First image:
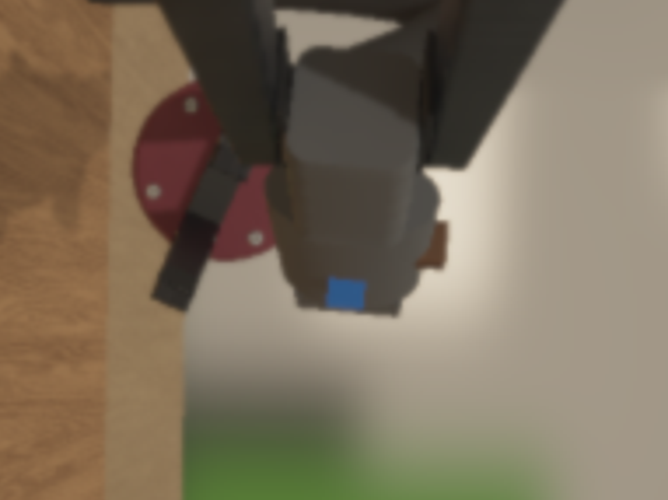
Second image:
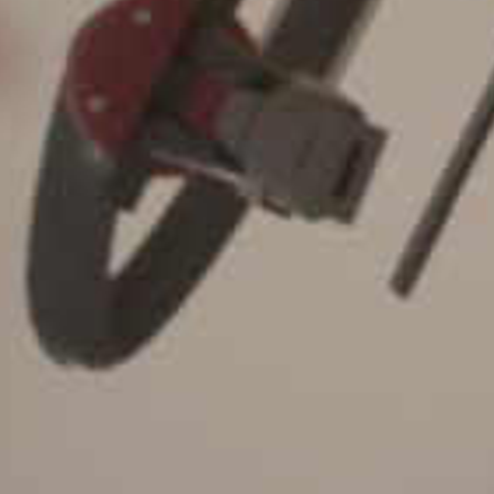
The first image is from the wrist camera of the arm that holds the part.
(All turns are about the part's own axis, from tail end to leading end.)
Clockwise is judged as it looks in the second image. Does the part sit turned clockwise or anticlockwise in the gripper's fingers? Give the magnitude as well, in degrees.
Anticlockwise, 4°

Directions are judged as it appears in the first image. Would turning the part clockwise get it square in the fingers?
No

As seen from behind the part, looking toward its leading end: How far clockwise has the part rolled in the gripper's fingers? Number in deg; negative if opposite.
4
